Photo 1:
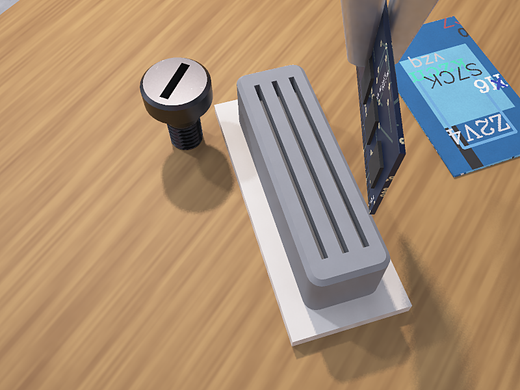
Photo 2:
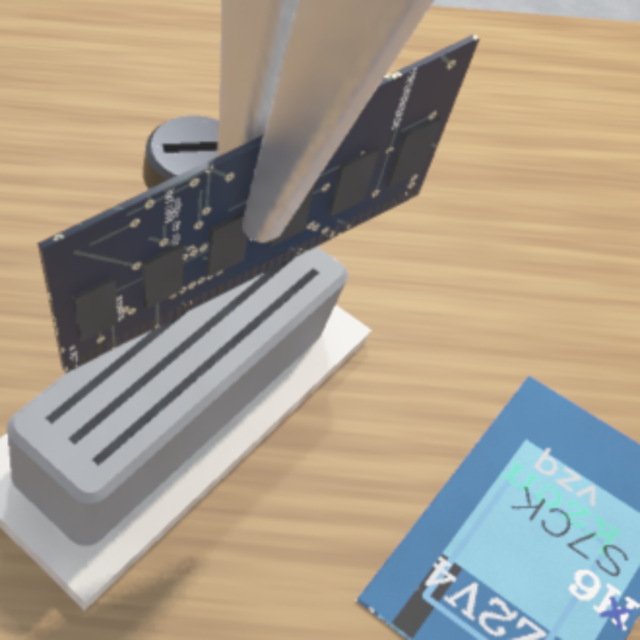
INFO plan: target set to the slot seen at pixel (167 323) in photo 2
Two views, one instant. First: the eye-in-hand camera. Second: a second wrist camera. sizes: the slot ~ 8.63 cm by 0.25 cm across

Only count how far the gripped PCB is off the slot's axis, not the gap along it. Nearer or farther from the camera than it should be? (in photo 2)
nearer
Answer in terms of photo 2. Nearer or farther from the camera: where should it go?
farther
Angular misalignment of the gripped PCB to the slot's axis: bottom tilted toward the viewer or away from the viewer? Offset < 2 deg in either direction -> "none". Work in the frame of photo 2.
away
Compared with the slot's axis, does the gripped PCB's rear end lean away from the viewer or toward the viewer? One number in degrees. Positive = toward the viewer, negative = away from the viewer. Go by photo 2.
5
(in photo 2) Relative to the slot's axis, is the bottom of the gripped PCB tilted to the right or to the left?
right
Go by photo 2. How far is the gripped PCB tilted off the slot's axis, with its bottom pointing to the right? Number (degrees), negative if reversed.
5
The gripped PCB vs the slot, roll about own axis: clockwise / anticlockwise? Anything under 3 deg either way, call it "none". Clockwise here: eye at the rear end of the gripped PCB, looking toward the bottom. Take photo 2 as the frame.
clockwise
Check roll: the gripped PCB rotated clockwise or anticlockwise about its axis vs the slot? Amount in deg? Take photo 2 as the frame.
17 deg clockwise
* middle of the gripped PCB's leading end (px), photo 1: (360, 93)
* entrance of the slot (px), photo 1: (287, 163)
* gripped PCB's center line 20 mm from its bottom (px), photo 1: (371, 54)
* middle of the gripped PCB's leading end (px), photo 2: (246, 279)
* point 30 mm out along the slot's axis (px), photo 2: (183, 242)
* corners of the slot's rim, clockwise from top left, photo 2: (48, 415), (264, 238), (271, 243), (55, 421)
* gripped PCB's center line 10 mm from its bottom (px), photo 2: (250, 247)
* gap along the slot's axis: 41 mm
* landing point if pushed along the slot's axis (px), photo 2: (212, 389)
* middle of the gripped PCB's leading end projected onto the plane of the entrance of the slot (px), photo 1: (344, 164)
